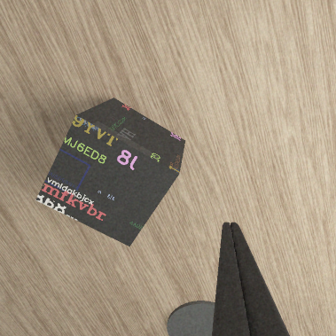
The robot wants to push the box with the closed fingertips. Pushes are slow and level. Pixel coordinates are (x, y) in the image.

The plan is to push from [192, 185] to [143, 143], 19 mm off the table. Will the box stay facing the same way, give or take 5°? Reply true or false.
false
